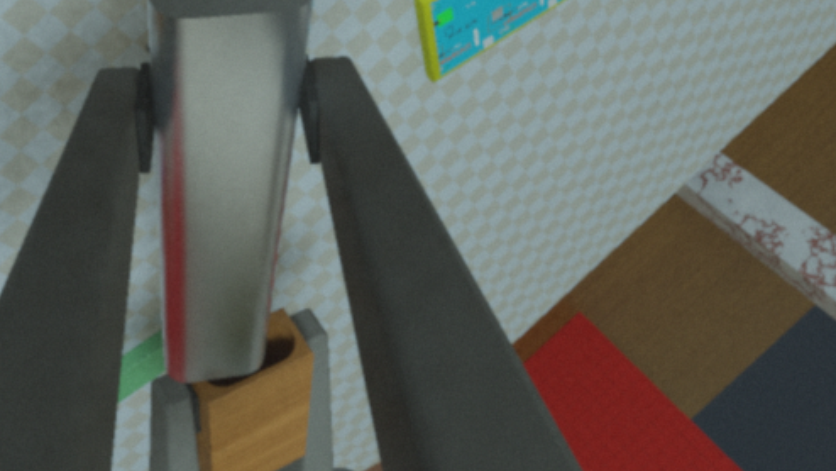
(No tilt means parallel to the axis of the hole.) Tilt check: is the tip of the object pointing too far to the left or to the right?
left
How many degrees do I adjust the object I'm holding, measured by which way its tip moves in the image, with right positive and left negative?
2°
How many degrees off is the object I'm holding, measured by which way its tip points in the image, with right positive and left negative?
-2°
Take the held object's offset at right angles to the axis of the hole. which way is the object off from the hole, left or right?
left
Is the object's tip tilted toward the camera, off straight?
No.
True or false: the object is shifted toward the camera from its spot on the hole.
True
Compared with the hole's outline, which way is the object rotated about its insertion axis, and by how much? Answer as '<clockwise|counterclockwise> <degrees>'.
clockwise 19
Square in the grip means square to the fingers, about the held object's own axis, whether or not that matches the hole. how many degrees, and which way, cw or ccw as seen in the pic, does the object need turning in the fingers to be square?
6° cw
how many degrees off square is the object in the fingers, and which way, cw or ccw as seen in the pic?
6° ccw
